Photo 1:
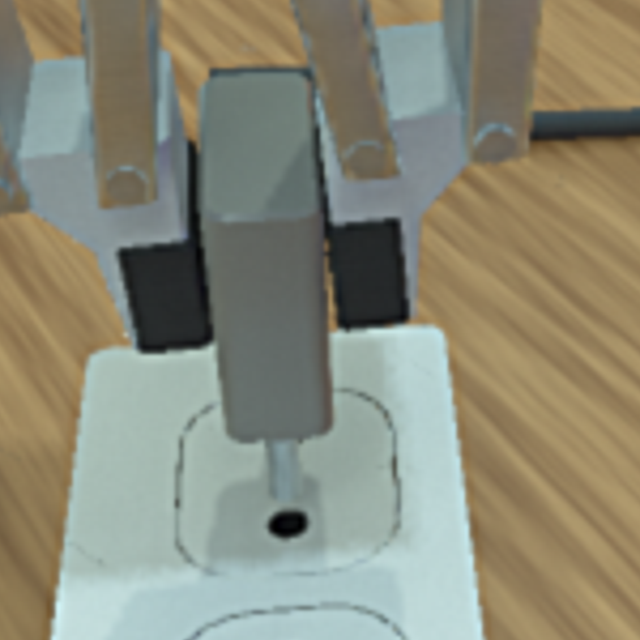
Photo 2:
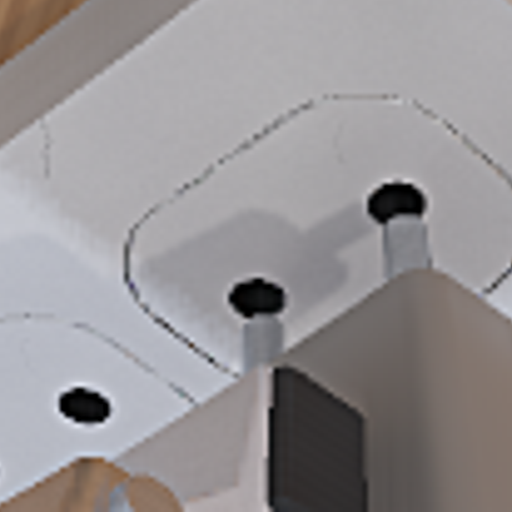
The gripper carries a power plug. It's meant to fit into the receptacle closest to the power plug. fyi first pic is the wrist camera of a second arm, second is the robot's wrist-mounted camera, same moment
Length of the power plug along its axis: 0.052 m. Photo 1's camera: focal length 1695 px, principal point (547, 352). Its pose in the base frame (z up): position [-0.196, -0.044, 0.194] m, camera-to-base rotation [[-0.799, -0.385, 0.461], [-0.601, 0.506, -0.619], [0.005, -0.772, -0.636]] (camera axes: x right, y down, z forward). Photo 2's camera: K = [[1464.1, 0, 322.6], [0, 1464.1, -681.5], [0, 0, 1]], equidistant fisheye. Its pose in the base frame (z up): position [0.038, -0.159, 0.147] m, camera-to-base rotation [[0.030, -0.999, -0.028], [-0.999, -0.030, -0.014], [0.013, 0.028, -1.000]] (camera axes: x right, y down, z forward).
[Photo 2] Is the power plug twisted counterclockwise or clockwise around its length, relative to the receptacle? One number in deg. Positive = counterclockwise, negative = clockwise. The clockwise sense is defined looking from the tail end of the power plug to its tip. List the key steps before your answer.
Across its tip, its midline runs from (249, 337) to (420, 217)
Matched to the receptacle, that would run from (246, 335) to (422, 219)
So it's rolled about 2° counterclockwise
Answer: 2
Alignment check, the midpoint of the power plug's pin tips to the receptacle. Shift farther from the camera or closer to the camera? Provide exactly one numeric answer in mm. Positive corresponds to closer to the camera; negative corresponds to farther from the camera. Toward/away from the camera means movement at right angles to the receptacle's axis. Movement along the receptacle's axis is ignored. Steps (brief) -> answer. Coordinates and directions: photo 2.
Photo 2: tip at (332, 280), receptacle at (326, 254)
Photo 1: tip at (283, 446), receptacle at (287, 477)
Let g be the gap along the axis, d the offset away from photo 2's camera, and s the offset to the right in photo 2
s ≈ 0.6 mm
In photo 2 it looks 2.7 mm out along the axis: 0.62 g + 0.79 d = 2.7
In photo 1 it looks 4.5 mm out along the axis: 0.73 g - 0.49 d + 0.48 s = 4.5
Solving: g = 5.3 mm, d = -0.7 mm
Answer: -0.7
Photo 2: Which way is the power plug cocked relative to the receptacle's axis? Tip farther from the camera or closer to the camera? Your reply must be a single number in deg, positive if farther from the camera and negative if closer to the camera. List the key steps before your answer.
If it were straight, the power plug would be seen about 39° from end-on
It's seen about 41° from end-on
Its tail end leans 41 - 39 = 2° farther from the camera, so its tip points closer to the camera
Answer: -2
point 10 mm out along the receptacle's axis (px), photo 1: (281, 426)
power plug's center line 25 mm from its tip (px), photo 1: (271, 309)
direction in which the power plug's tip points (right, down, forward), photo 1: [-0.04, 0.77, 0.64]
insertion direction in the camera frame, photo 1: [-0.01, 0.77, 0.64]
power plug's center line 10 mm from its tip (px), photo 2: (336, 346)
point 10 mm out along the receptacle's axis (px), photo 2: (327, 314)
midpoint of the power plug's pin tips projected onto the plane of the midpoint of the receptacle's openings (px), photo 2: (331, 249)
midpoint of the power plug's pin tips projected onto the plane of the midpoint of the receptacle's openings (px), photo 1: (286, 473)
